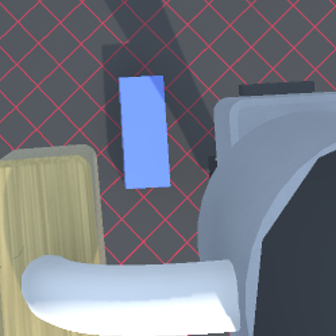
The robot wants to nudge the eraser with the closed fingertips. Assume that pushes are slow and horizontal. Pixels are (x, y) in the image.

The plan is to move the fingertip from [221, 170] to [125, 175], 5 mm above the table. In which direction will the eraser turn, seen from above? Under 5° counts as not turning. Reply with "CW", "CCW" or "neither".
CW
